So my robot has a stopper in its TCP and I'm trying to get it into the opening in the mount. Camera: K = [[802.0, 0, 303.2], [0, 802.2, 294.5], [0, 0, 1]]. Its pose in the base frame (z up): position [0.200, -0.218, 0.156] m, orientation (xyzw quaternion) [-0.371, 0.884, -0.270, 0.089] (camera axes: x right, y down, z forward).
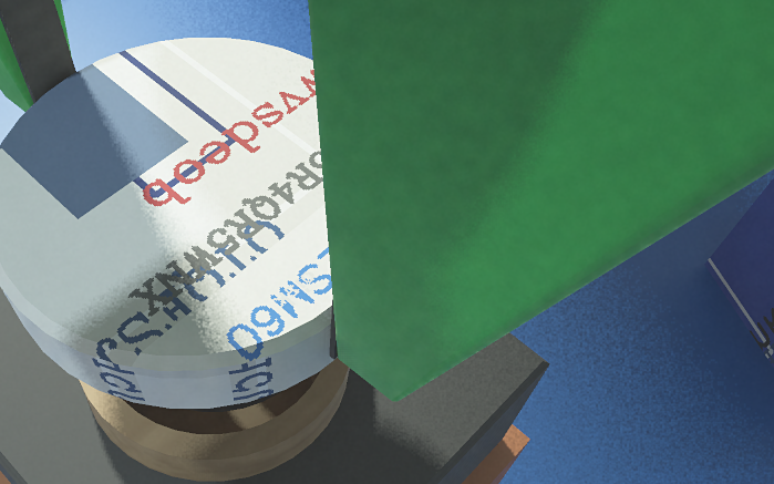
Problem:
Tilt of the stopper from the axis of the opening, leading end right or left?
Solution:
right
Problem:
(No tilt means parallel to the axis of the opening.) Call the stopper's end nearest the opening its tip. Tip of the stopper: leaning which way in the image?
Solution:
Right
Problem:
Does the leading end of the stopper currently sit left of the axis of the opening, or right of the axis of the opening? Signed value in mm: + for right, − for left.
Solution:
0.7
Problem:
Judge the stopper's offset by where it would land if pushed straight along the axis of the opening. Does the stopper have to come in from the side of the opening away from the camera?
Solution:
No
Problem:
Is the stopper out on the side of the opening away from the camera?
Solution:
No
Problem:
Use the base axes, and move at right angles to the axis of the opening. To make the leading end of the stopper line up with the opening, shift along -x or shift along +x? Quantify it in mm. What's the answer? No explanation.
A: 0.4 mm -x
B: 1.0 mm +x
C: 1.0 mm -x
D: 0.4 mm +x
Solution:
B
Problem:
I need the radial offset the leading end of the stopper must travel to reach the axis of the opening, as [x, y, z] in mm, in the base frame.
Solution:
[1.0, 0.1, 0.0]
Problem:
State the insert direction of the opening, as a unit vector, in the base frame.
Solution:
[0.00, 0.00, -1.00]
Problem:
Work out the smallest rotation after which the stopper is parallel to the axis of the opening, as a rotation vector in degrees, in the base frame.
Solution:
[3, -1, 0]
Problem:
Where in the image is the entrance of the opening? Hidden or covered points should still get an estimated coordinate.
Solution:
(214, 326)
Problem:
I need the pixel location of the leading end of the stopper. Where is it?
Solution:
(218, 311)
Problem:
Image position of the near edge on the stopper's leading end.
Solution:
(228, 411)
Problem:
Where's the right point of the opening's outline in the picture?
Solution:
(328, 316)
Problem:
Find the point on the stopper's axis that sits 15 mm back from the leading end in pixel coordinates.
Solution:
(207, 245)
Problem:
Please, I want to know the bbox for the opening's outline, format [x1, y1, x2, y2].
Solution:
[97, 235, 329, 433]
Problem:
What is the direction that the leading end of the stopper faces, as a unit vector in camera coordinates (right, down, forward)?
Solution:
[0.00, 0.53, 0.85]
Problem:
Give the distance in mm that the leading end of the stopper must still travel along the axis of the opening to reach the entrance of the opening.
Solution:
5.0 mm
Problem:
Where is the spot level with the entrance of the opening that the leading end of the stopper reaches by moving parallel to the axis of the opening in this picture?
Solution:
(220, 331)
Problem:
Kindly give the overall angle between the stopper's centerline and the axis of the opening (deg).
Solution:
3
